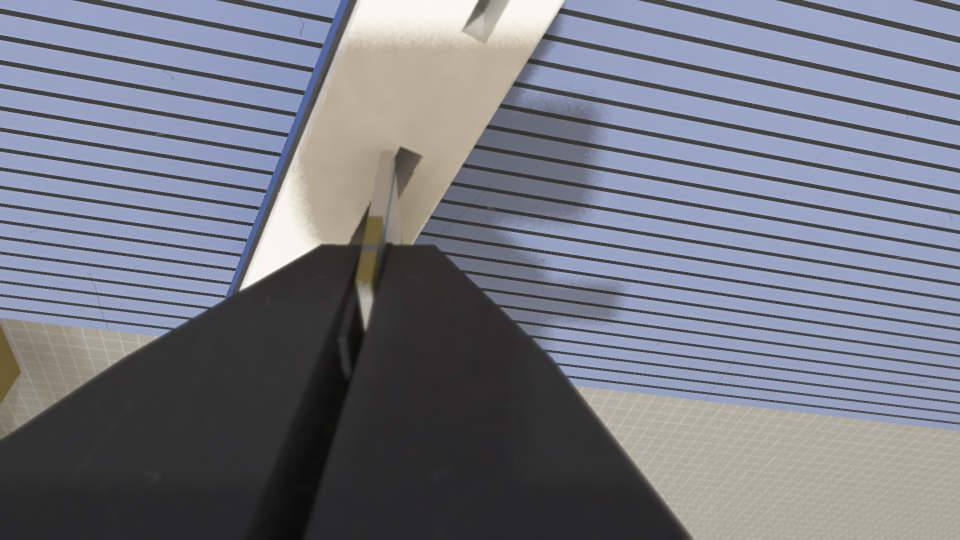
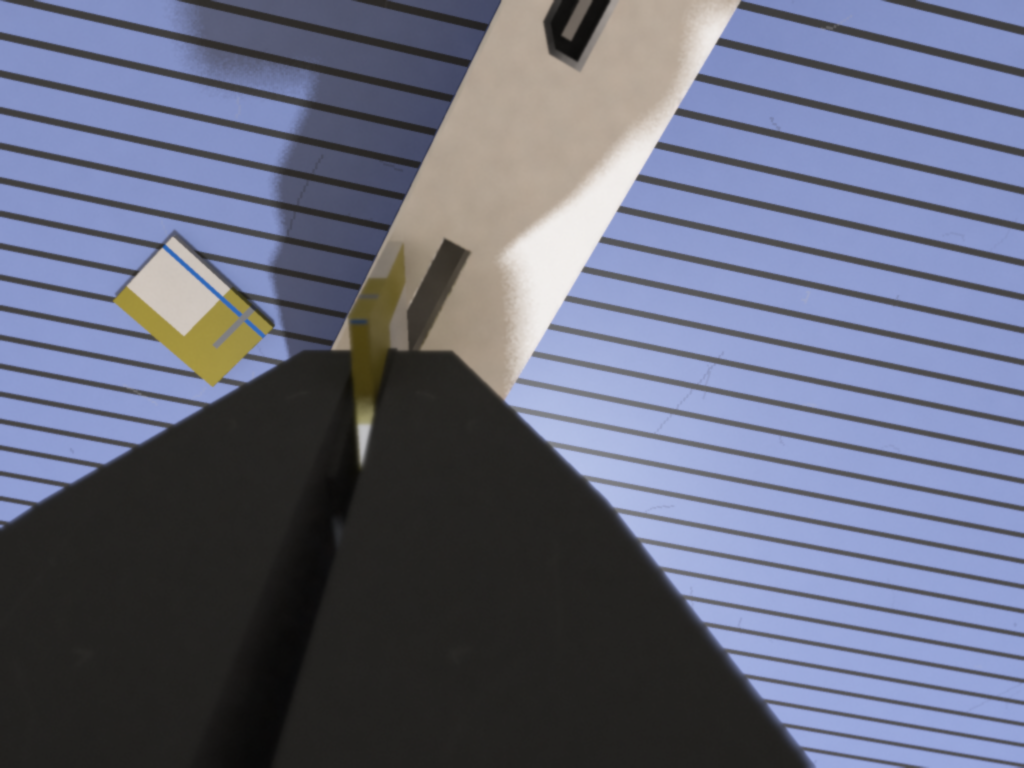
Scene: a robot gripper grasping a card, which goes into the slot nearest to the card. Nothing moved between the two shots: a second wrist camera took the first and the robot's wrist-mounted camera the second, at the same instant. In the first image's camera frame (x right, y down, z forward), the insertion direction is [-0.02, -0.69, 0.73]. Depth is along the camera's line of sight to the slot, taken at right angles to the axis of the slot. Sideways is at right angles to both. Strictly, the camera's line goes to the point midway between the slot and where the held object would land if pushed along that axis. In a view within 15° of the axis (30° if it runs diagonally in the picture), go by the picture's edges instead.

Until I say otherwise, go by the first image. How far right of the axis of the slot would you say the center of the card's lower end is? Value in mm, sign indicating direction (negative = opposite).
2.1
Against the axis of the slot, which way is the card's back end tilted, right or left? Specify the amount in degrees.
1° left
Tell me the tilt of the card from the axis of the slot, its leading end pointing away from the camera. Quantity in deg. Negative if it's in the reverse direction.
0
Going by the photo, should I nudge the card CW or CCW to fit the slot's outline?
Nudge it 28° CW.
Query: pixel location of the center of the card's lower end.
(393, 206)
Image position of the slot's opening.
(381, 205)
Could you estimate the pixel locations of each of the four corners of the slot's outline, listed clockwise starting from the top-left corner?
(400, 147), (421, 156), (365, 256), (345, 249)
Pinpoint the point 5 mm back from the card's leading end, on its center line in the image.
(390, 224)
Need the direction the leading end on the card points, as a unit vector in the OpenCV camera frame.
[-0.01, -0.68, 0.73]
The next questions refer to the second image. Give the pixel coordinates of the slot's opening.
(415, 325)
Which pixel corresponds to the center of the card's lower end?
(400, 325)
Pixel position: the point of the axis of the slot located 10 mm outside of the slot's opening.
(407, 350)
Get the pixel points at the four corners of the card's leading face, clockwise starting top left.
(388, 240), (403, 241), (411, 402), (396, 402)
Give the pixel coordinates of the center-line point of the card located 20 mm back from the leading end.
(381, 380)
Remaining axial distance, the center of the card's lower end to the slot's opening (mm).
0.2 mm
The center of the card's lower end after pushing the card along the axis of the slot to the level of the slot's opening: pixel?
(400, 324)
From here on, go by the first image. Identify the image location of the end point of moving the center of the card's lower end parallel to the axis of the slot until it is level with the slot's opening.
(393, 206)
